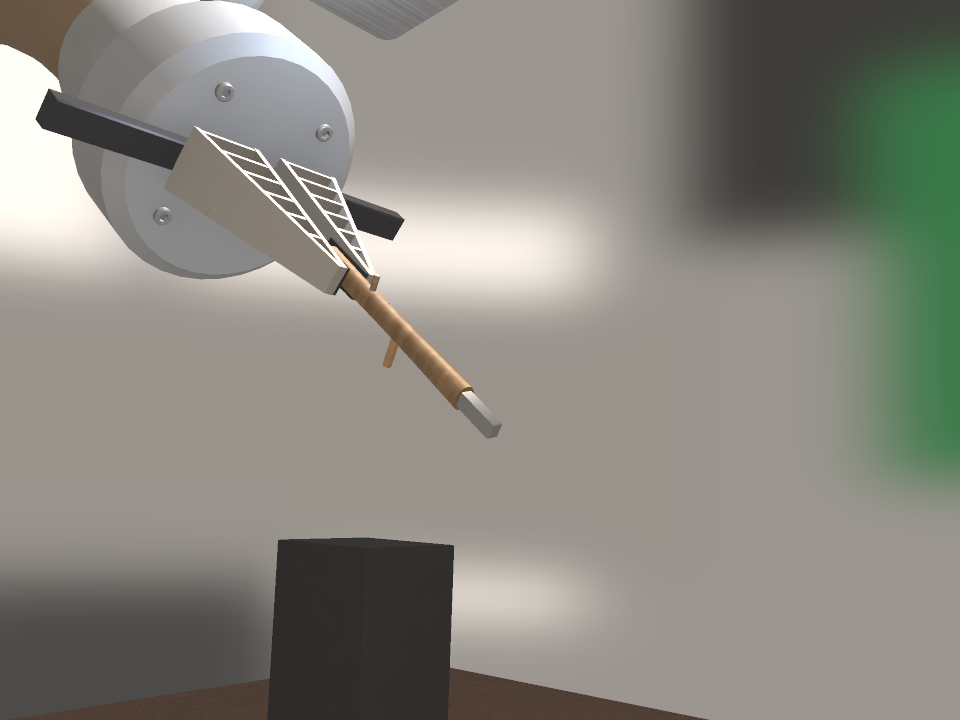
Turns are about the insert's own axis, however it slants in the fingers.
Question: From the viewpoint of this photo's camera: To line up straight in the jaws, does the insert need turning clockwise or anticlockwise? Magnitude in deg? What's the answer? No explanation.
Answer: 17 degrees clockwise
